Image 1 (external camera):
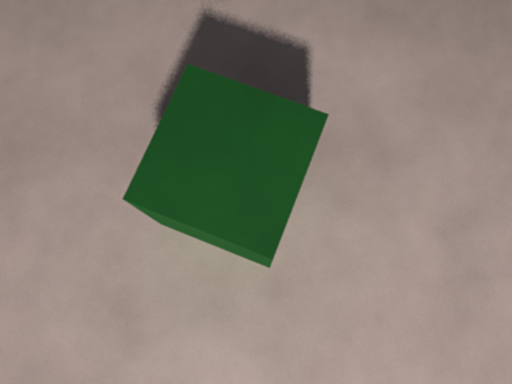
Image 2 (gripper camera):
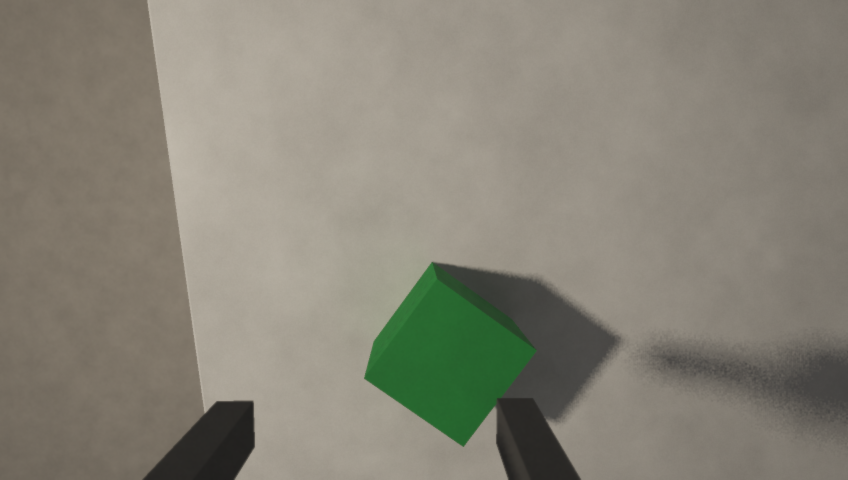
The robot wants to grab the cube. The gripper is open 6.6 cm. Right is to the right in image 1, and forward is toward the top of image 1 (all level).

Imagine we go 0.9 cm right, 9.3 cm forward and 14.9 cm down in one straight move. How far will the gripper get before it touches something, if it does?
About 12.7 cm
